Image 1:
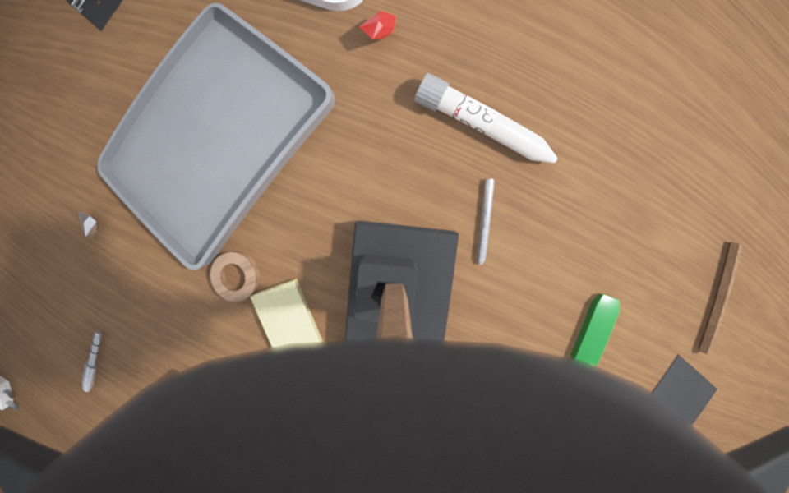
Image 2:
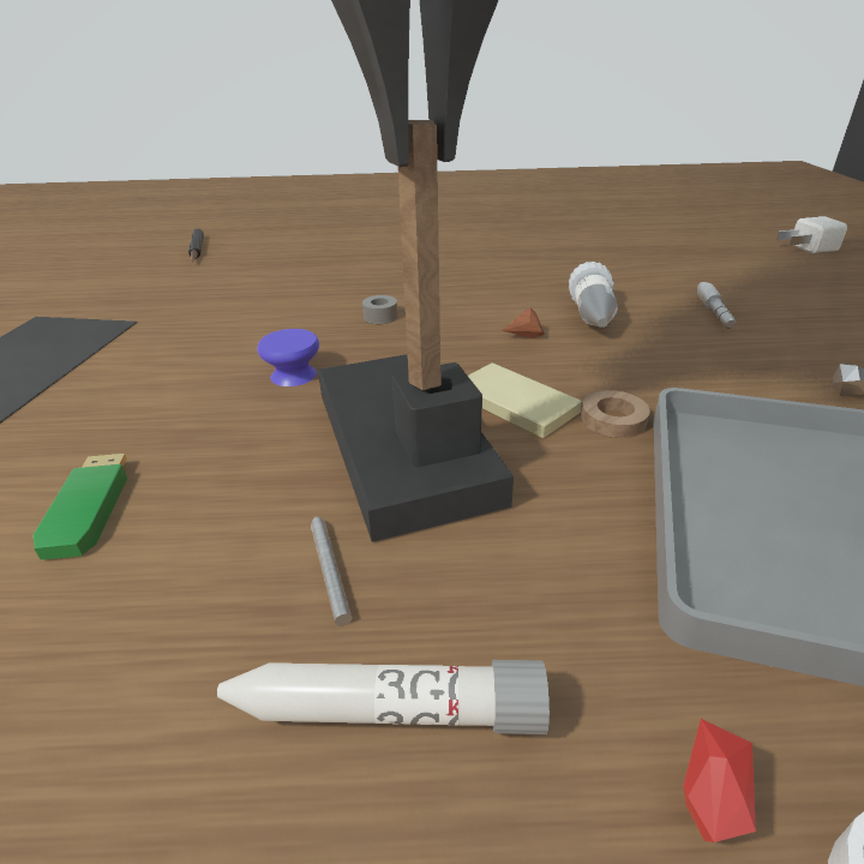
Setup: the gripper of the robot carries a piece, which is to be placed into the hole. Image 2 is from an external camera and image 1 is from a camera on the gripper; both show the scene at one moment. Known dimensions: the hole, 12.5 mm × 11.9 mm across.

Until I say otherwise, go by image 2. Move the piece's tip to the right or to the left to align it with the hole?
Right
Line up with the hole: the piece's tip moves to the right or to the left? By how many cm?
Right, 0.34 cm
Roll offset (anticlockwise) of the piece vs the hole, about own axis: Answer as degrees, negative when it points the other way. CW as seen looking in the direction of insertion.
6.1
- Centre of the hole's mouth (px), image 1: (385, 294)
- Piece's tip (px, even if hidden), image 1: (394, 294)
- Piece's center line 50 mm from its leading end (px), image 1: (394, 334)
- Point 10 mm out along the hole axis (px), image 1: (384, 301)
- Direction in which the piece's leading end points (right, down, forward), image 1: [0.00, -0.13, 0.99]
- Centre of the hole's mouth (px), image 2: (435, 383)
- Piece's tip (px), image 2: (426, 383)
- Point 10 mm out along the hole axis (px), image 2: (435, 358)
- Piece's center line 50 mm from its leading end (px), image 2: (421, 236)
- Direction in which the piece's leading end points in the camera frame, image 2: [0.02, 0.82, 0.57]
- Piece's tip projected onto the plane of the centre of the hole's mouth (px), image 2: (426, 387)
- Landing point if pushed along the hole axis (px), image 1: (394, 293)
